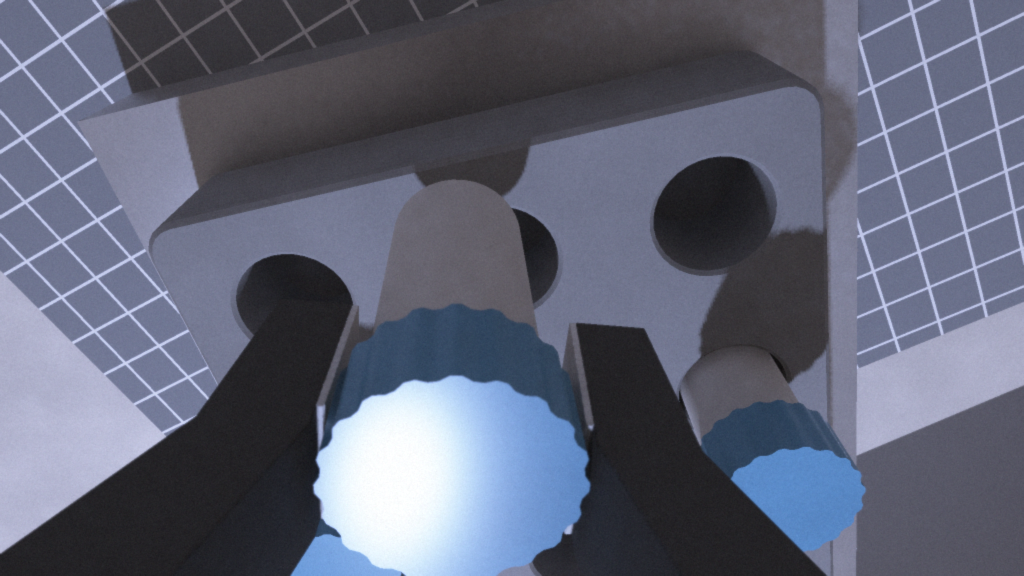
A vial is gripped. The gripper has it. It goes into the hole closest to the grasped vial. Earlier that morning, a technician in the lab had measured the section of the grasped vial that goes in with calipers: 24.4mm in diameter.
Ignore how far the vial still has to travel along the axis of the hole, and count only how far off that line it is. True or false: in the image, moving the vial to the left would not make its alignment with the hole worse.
False
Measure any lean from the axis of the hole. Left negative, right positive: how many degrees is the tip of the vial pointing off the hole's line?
-3°
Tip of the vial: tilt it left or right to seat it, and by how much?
Right by 3°
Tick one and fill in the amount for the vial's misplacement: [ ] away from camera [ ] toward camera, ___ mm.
Toward camera, 12.7 mm
